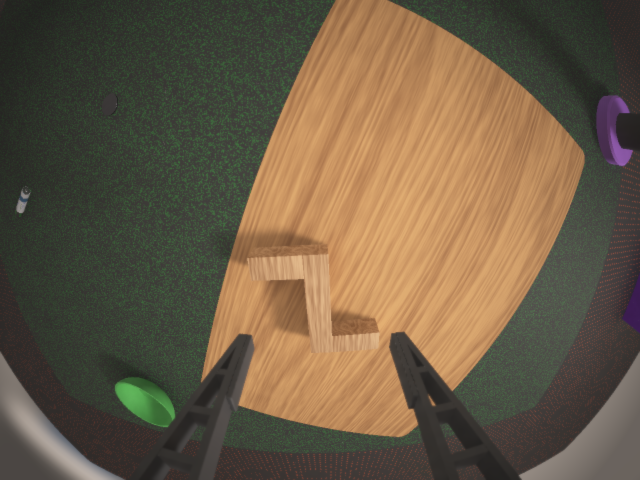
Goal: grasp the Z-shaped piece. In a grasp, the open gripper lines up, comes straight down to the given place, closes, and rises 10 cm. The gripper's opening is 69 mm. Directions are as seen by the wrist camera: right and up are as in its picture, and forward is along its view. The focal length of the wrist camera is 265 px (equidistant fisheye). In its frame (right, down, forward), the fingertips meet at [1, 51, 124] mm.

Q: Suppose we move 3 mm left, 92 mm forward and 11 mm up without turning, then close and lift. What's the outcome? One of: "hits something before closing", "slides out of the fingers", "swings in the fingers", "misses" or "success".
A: success

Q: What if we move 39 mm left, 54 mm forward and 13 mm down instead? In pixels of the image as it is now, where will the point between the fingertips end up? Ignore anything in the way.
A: [266, 329]

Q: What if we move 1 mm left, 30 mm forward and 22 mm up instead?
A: [320, 288]
